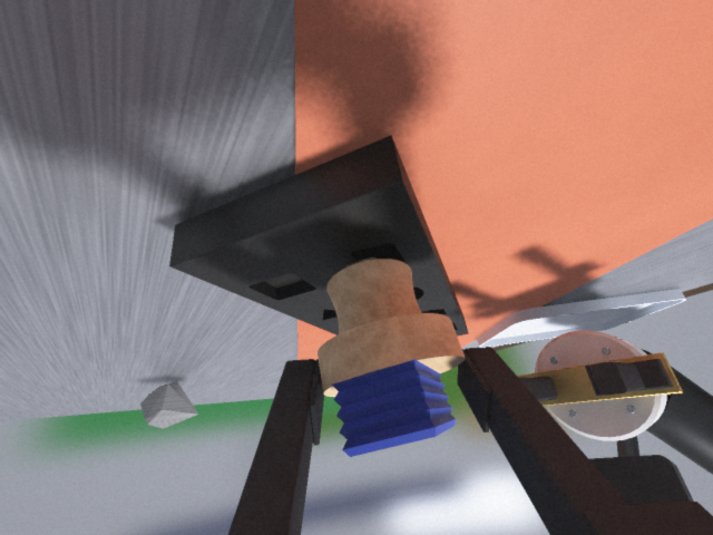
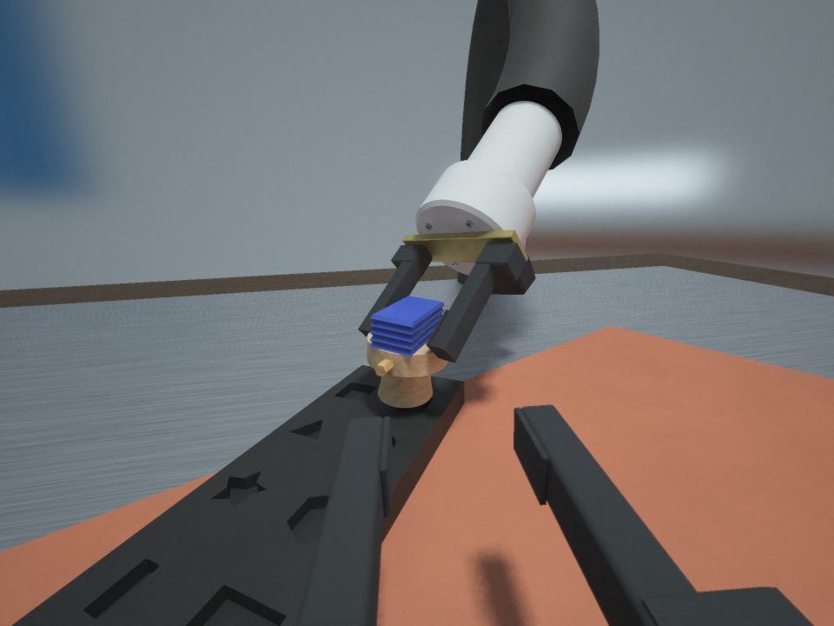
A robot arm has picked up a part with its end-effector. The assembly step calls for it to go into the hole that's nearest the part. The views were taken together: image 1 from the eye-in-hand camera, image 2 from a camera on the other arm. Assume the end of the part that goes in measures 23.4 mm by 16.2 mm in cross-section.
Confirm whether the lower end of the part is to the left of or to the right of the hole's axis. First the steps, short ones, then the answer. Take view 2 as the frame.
Tip at [405, 400], hole at [416, 403]
Gap along the axis ≈ 1.5 mm
Pushed straight in, it lands at [405, 402]
Its miss has a component of 11.1 px to the left
Scale that way ≈ 1.56 px/mm
Offset = 11.1 / 1.56 = 7.1 mm
Final answer: left
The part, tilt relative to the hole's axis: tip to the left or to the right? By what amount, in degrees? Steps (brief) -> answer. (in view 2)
Tip at [405, 400]
50 mm back along its center line: [409, 327]
If it were straight, that would be at [402, 326]
The difference has a component of 7.2 px to the right
At about 1.67 px/mm, that's 7.2 / 1.67 = 4.3 mm
Its rear end leans asin(4.3 / 50) = 5° that way, so its tip points to the left
Final answer: 5° left
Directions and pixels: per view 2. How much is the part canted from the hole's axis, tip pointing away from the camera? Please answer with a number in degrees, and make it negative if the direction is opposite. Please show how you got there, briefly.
If it were straight, the part would be seen about 61° from end-on
It's seen about 59° from end-on
Its rear end leans 61 - 59 = 2° nearer to the camera, so its tip points further from the camera
Final answer: 2
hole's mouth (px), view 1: [379, 258]
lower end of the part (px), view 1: [366, 268]
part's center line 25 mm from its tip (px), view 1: [381, 327]
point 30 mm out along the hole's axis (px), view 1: [393, 333]
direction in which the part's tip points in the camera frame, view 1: [-0.22, -0.86, 0.46]
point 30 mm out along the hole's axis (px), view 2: [414, 359]
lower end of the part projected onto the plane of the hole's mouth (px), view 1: [365, 265]
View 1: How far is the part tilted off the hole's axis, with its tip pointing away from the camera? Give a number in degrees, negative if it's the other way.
2
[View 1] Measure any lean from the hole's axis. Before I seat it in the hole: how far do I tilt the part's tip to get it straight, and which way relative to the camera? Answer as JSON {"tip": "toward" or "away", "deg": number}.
{"tip": "toward", "deg": 2}
